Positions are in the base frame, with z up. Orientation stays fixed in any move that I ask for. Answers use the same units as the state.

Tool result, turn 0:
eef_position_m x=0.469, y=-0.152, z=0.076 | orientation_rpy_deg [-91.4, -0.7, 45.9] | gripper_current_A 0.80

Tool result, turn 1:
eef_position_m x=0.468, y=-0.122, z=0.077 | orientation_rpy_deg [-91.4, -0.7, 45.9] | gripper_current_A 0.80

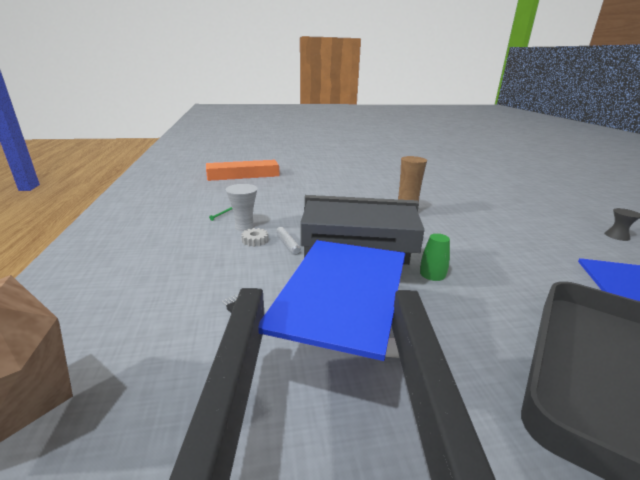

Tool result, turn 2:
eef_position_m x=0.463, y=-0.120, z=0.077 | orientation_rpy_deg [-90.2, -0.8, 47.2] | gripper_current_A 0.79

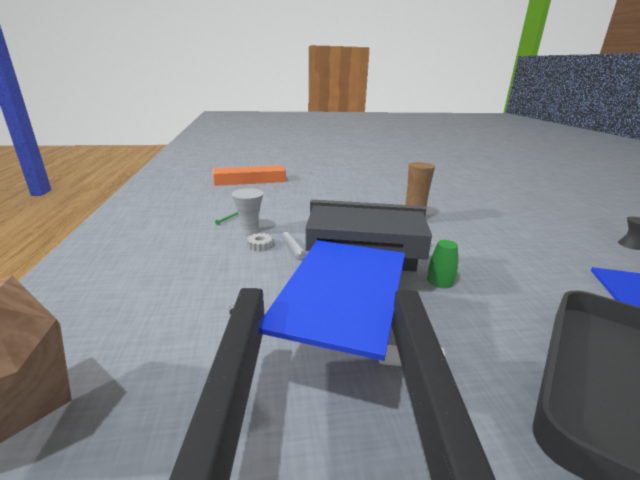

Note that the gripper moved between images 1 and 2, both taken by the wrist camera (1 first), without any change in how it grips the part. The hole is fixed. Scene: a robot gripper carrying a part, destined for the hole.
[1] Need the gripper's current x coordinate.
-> 0.463
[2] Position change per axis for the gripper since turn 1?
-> x=-0.005, y=0.002, z=0.000
